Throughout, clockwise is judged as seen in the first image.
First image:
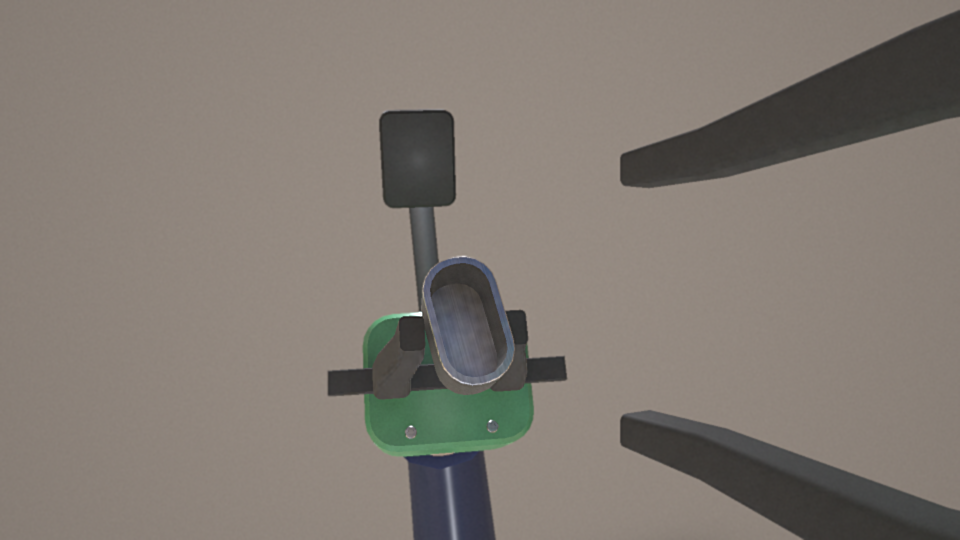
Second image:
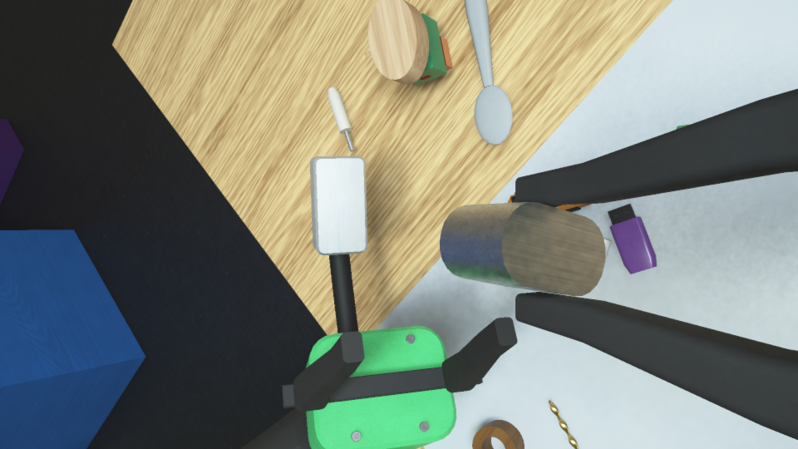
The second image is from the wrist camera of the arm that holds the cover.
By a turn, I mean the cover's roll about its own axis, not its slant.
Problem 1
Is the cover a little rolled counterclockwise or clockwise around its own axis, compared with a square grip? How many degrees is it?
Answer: Counterclockwise, 11°
